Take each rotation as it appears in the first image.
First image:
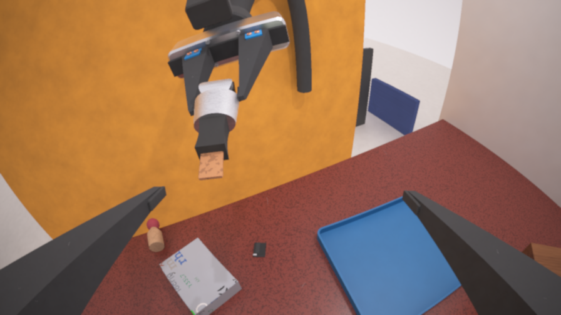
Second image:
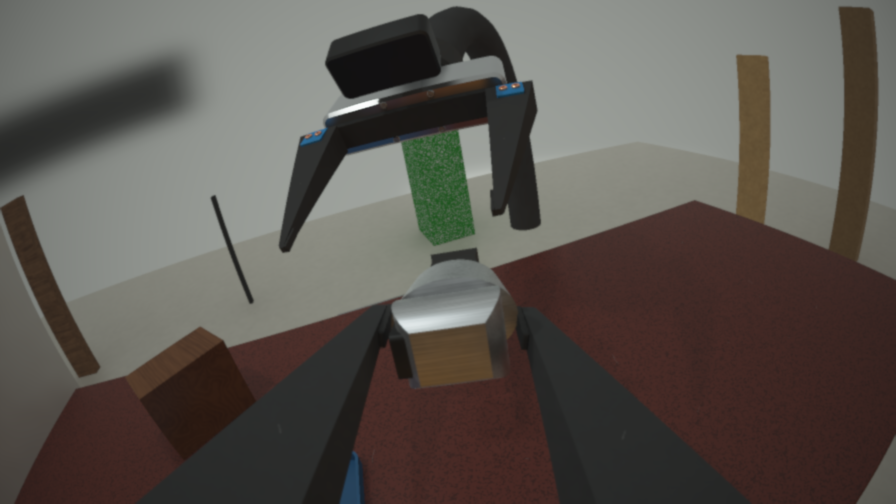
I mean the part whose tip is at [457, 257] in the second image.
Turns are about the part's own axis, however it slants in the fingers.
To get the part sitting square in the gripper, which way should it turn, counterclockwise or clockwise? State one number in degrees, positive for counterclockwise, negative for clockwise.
+10
